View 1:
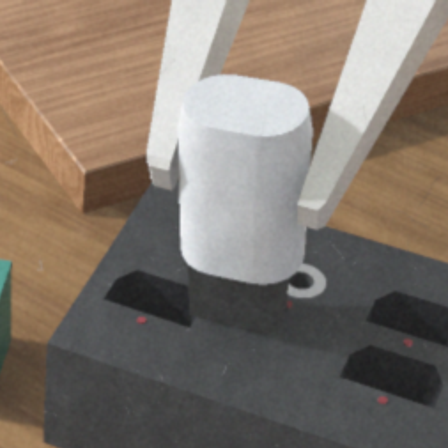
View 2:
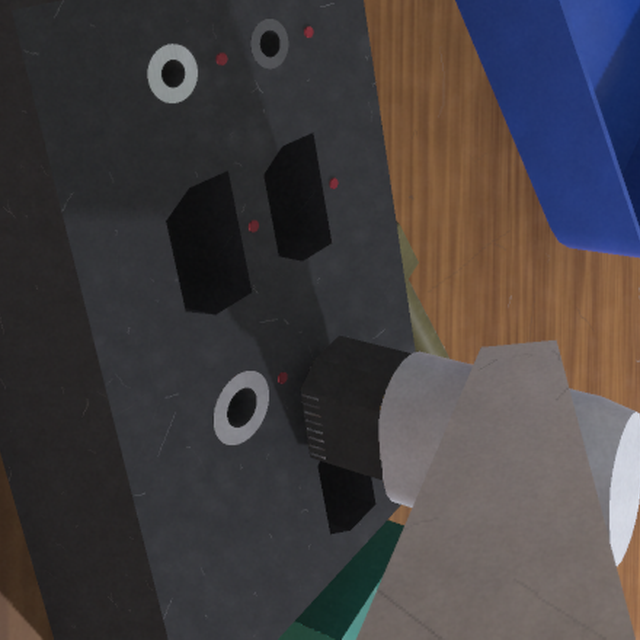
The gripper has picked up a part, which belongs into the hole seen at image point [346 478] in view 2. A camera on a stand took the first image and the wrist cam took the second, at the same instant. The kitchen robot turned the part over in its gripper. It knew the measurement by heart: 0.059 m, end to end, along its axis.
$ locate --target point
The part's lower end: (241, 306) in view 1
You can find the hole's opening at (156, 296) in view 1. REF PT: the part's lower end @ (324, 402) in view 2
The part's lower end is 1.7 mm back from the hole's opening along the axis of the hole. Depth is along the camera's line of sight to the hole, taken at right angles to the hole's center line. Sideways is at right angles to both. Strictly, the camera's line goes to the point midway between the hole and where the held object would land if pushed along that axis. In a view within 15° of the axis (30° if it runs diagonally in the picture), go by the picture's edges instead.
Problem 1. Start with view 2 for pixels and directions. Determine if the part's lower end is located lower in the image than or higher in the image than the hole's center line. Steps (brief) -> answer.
Tip at (324, 402), hole at (346, 478)
Gap along the axis ≈ 1.7 mm
Pushed straight in, it lands at (318, 400)
Its miss has a component of 66.5 px toward the top of the picture
Scale that way ≈ 5.66 px/mm
Offset = 66.5 / 5.66 = 11.7 mm
=> higher
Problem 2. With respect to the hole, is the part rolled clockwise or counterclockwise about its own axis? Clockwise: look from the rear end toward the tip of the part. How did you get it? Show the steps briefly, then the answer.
Across its tip, its midline runs from (318, 353) to (330, 448)
Matched to the hole, that would run from (319, 352) to (329, 450)
So it's rolled about 2° counterclockwise
=> counterclockwise
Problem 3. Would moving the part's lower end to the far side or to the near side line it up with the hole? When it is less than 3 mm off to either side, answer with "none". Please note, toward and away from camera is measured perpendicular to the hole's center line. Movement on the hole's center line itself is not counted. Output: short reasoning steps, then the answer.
View 2: tip at (324, 402), hole at (346, 478)
View 1: tip at (241, 306), hole at (156, 296)
Let g be the gap along the axis, d the offset away from view 2's camera, and s the offset downward in view 2
s ≈ -11.7 mm
In view 2 it looks -8.7 mm out along the axis: 0.81 g + 0.59 d + 0.02 s = -8.7
In view 1 it looks 20.2 mm across the axis (right is positive): -0.88 d - 0.47 s = 20.2
Solving: g = 1.7 mm, d = -16.7 mm
=> far side
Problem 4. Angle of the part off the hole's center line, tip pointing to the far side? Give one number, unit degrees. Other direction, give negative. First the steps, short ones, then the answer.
If it were straight, the part would be seen about 51° from end-on
It's seen about 59° from end-on
Its rear end leans 59 - 51 = 8° to the far side, so its tip points to the near side
=> -8
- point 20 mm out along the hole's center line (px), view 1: (163, 231)
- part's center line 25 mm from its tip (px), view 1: (242, 229)
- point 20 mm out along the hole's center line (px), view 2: (429, 505)
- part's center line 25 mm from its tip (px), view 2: (441, 435)
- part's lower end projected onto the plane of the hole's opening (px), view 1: (240, 312)
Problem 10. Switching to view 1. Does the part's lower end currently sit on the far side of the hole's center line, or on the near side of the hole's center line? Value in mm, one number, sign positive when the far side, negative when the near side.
-1.7
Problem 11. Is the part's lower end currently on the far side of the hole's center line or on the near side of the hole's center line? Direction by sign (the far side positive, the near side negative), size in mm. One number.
-1.7
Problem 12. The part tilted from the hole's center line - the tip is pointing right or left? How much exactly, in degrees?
right, 6 degrees
